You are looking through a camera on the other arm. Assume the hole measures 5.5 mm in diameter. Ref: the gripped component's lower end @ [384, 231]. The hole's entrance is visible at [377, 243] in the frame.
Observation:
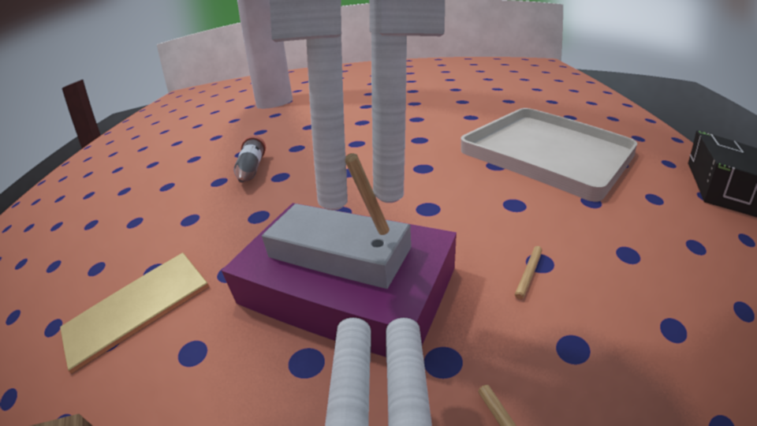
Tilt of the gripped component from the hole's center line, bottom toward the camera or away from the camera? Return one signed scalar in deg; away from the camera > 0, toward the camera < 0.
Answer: +10
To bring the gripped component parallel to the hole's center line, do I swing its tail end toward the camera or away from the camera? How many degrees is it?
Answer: 10 degrees away
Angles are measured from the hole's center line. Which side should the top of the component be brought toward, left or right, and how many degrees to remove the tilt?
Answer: Right, 13°
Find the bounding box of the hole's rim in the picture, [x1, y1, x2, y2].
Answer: [371, 239, 383, 246]
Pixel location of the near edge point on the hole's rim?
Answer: [377, 246]
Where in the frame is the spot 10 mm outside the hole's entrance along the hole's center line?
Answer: [375, 223]
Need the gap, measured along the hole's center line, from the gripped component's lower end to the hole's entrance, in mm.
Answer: 5.4
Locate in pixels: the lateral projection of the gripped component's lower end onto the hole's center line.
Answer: [376, 232]
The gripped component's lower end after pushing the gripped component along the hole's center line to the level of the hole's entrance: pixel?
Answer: [385, 241]
